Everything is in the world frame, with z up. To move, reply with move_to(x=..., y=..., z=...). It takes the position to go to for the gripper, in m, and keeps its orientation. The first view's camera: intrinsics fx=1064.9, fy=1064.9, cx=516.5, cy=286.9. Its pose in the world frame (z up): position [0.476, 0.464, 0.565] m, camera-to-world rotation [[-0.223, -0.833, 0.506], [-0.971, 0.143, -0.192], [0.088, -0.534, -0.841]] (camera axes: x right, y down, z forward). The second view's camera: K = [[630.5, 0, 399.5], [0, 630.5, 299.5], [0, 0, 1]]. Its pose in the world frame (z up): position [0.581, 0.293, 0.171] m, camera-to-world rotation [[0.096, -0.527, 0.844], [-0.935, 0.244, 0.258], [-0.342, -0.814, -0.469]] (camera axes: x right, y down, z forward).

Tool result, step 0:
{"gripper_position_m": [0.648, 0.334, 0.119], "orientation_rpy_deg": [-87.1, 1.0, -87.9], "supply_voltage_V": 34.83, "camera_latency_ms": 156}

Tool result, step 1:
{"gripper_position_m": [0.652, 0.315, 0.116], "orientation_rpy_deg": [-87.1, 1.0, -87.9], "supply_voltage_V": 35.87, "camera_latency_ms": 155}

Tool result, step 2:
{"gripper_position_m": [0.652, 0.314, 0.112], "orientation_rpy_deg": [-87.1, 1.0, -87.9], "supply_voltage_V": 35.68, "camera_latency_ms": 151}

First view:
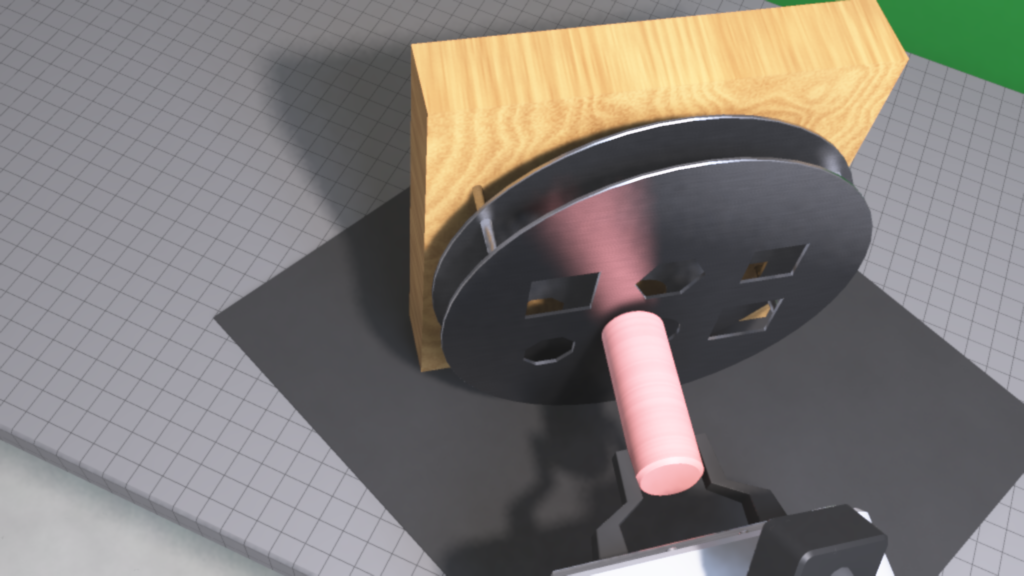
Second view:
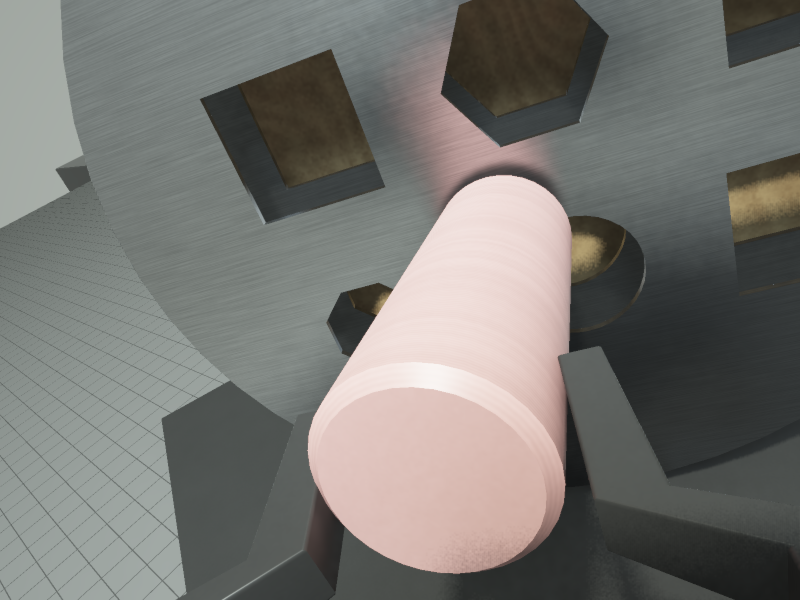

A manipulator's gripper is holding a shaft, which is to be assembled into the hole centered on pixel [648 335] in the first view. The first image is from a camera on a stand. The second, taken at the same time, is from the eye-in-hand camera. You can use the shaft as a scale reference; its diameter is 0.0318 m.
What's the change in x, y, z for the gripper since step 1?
[0.000, -0.001, -0.004]

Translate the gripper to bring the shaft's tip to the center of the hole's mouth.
move_to(x=0.656, y=0.300, z=0.094)
